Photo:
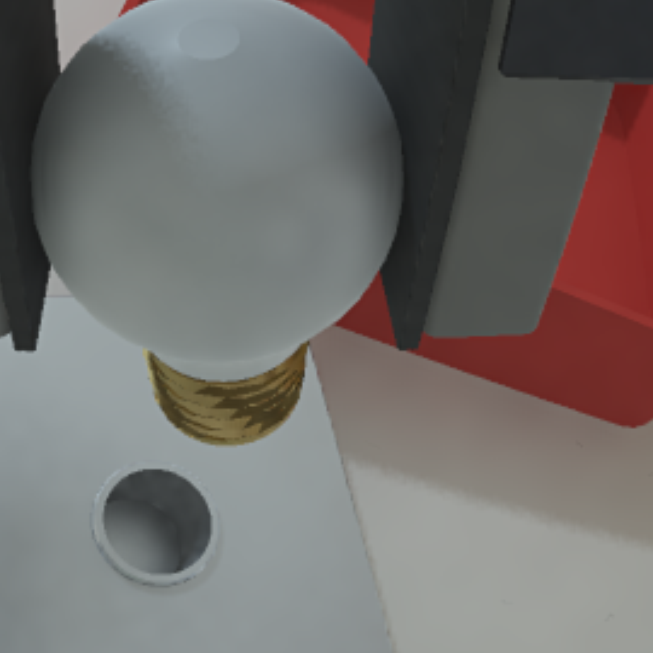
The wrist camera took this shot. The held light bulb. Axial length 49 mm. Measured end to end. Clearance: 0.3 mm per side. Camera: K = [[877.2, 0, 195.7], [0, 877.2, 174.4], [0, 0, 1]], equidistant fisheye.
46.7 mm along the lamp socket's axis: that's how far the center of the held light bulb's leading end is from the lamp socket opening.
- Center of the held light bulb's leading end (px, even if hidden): [228, 379]
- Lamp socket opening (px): [158, 521]
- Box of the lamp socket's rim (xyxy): [103, 468, 211, 574]
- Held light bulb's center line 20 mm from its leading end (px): [222, 282]
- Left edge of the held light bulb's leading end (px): [158, 381]
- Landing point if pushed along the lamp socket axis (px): [128, 500]
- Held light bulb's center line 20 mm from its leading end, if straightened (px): [299, 289]

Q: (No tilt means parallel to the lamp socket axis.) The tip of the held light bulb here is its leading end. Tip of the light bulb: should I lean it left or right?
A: Left.

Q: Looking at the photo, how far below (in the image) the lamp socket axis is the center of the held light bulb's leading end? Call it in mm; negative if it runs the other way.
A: -2.9

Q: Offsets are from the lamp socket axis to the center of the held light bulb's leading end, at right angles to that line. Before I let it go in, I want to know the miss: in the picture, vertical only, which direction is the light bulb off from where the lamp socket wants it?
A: Up
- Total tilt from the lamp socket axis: 21°
